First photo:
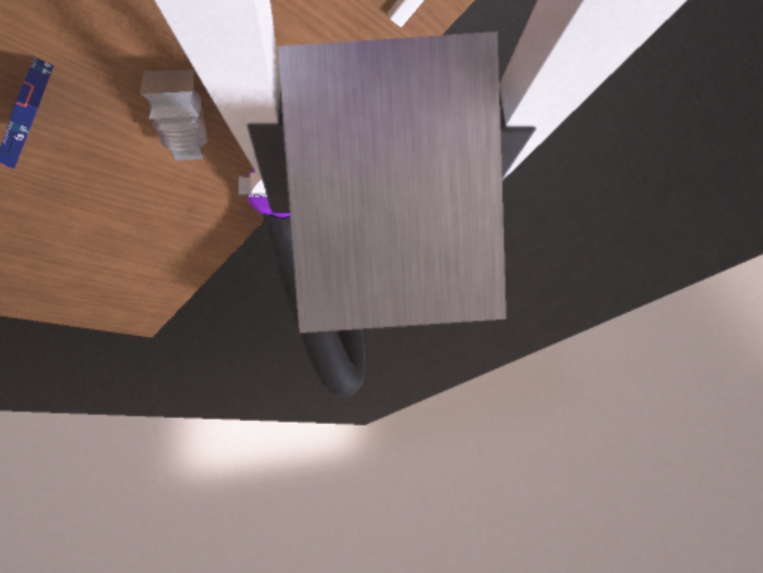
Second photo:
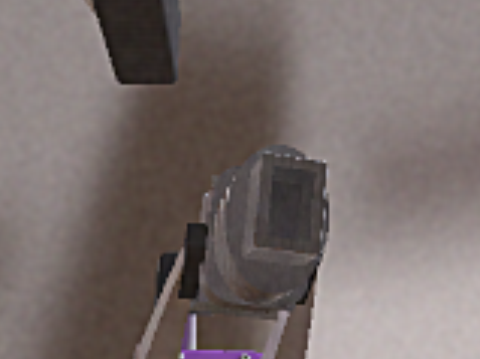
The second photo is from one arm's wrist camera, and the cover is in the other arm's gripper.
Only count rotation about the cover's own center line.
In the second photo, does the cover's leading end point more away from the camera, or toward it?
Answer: toward
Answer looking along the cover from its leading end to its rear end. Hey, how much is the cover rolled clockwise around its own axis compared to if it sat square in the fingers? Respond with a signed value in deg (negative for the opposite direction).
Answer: 4
